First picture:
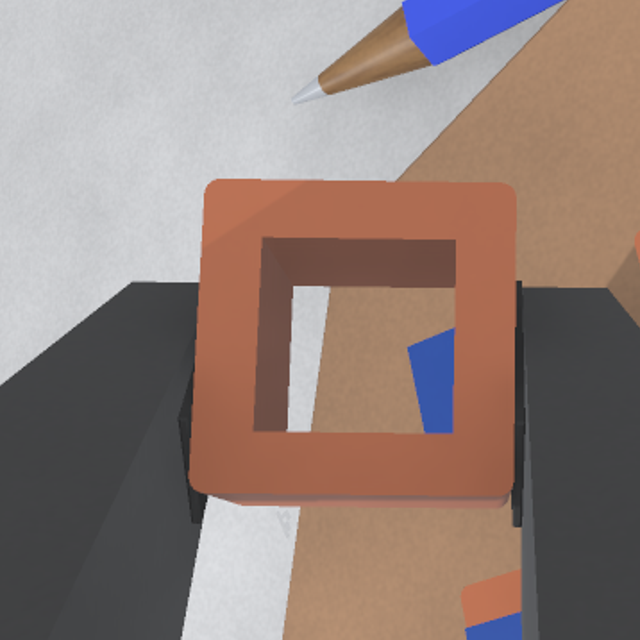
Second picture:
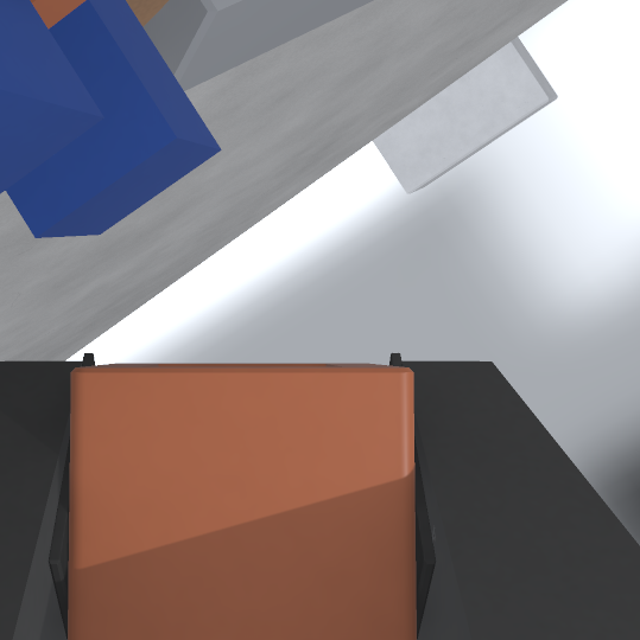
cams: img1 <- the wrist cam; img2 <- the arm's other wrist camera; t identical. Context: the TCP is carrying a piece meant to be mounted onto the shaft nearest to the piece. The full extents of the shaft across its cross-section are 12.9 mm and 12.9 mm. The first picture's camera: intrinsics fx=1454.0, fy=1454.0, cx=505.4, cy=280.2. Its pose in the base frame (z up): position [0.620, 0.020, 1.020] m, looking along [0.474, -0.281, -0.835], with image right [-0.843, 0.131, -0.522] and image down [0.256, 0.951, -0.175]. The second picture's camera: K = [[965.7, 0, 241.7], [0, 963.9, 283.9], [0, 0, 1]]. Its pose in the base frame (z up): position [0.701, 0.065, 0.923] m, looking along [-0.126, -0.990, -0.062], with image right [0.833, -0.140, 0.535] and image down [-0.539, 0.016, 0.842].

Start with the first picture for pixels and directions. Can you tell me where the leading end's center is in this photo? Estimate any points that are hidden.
(374, 369)
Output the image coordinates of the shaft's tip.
(476, 389)
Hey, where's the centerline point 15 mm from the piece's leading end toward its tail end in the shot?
(359, 340)
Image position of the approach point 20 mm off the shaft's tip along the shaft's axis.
(342, 361)
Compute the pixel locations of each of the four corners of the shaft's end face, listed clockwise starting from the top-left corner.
(407, 347), (518, 300), (550, 435), (433, 477)
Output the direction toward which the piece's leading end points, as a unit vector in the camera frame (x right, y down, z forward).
[-0.02, 0.20, 0.98]
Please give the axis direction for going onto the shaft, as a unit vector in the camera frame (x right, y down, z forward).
[0.52, 0.17, 0.83]
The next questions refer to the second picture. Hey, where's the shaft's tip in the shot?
(134, 191)
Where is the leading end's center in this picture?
(242, 365)
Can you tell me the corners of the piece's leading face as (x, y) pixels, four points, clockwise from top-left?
(67, 367), (114, 363), (370, 363), (416, 367)
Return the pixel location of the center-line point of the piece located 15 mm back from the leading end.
(242, 563)
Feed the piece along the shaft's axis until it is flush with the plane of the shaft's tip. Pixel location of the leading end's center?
(132, 191)
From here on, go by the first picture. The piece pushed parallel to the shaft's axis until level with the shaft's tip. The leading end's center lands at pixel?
(477, 391)
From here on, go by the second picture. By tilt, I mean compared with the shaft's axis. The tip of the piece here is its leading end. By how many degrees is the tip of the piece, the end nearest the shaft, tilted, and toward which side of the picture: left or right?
32° to the right
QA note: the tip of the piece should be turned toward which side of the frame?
Left
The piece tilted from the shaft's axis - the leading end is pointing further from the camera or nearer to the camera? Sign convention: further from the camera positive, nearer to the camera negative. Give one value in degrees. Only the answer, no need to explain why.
-1
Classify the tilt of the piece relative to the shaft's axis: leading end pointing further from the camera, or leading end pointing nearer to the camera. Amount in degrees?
Nearer, 1 deg
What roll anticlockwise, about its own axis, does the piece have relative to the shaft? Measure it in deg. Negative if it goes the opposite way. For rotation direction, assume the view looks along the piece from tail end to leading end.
-15
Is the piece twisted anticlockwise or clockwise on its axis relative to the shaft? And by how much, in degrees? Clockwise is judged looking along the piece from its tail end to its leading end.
Clockwise, 15 deg
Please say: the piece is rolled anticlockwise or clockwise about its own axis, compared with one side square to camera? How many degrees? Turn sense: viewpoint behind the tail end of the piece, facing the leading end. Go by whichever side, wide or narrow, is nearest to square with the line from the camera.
0 deg
